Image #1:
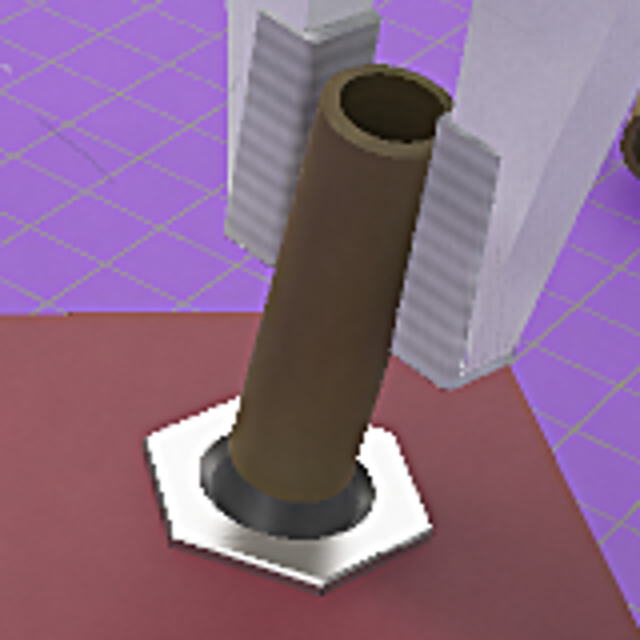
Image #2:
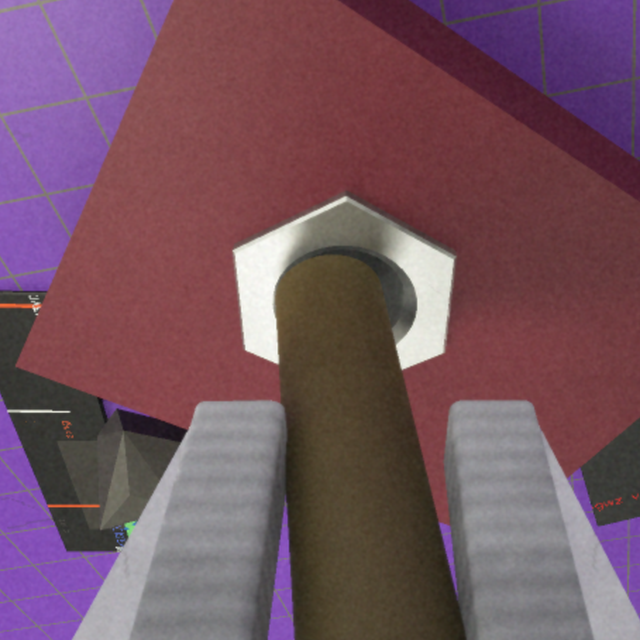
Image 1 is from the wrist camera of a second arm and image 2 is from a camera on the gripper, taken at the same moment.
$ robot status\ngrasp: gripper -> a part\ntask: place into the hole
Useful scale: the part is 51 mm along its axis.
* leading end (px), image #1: (291, 454)
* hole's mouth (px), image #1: (286, 481)
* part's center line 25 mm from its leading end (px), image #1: (337, 296)
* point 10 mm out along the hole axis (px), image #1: (300, 410)
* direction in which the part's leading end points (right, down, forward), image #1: [-0.14, 0.74, 0.66]
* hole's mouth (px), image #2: (345, 306)
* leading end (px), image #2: (329, 297)
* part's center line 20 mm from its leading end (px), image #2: (346, 410)
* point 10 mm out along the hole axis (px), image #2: (342, 354)
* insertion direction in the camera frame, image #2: [-0.05, -0.59, 0.80]
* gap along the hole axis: 1.3 mm
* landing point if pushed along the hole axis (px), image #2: (329, 291)
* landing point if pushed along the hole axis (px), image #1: (290, 463)
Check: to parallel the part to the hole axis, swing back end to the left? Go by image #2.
yes
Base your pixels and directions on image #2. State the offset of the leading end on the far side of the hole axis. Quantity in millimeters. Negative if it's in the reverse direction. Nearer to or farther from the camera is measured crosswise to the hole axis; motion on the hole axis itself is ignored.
-2.4
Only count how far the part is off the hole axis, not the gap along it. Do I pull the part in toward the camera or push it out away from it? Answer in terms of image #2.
Push it out away from the camera, 2.4 mm.
